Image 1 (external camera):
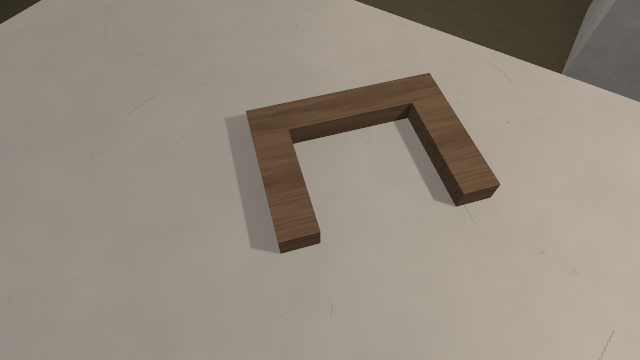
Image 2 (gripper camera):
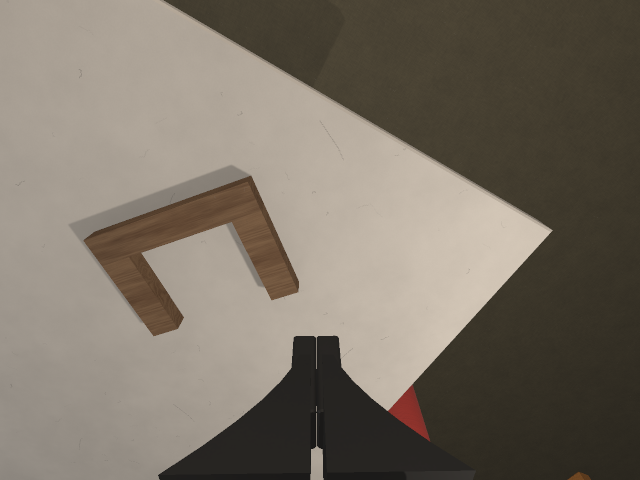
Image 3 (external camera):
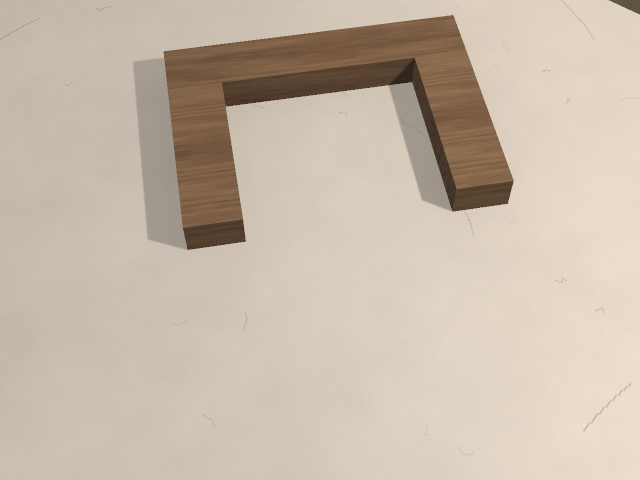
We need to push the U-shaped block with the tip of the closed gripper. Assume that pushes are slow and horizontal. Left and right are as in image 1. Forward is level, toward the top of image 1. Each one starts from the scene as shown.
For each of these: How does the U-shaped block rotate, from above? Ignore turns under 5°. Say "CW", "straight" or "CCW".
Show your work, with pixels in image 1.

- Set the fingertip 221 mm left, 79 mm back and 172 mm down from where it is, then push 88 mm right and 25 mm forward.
Center of mass: (357, 139)
Path: (191, 176) to (324, 146)
Looking along the push, its line passes 1 mm right of the center of mass.
That leaves almost no lever to turn it.
Answer: straight

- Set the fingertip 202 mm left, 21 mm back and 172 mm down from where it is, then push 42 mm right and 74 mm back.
Center of mass: (357, 139)
Path: (231, 111) to (282, 196)
Looking along the push, its line passes 69 mm right of the center of mass.
Pushing on the right turns it counterclockwise.
Answer: CCW

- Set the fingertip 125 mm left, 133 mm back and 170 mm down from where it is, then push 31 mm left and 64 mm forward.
Center of mass: (357, 139)
Path: (337, 252) to (288, 163)
Looking along the push, its line passes 54 mm left of the center of mass.
Pushing on the left turns it clockwise.
Answer: CW

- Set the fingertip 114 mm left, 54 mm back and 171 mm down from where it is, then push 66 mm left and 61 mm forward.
Center of mass: (357, 139)
Path: (350, 145) to (263, 84)
Looking along the push, its line passes 10 mm left of the center of mass.
Pushing on the left turns it clockwise.
Answer: CW

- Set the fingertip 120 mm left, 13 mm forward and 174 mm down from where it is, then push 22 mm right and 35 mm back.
Center of mass: (357, 139)
Path: (339, 81) to (369, 114)
Looking along the push, its line passes 21 mm left of the center of mass.
Pushing on the left turns it clockwise.
Answer: CW
